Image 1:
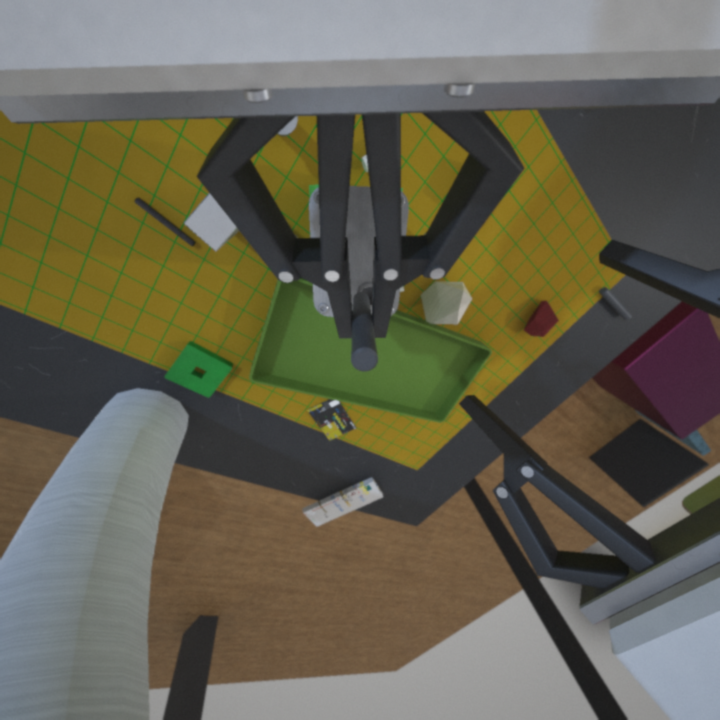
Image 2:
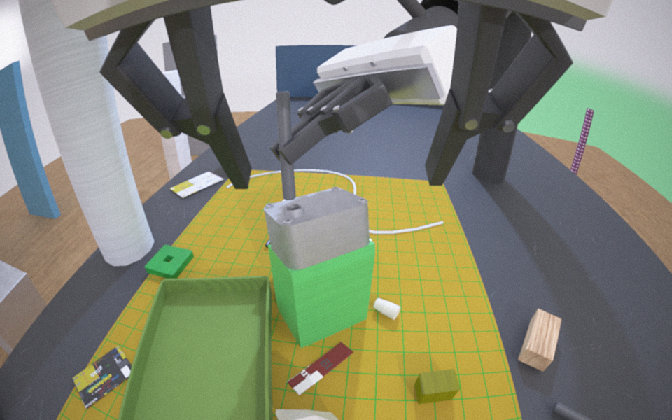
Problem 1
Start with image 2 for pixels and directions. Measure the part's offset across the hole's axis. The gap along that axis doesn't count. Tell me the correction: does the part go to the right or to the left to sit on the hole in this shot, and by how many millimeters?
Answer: To the right, 1.9 millimeters
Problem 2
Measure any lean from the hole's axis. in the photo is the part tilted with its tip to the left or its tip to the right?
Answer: left
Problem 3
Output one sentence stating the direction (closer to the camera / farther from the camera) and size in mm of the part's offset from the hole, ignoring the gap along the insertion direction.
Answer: The part is 4.3 mm farther from the camera.
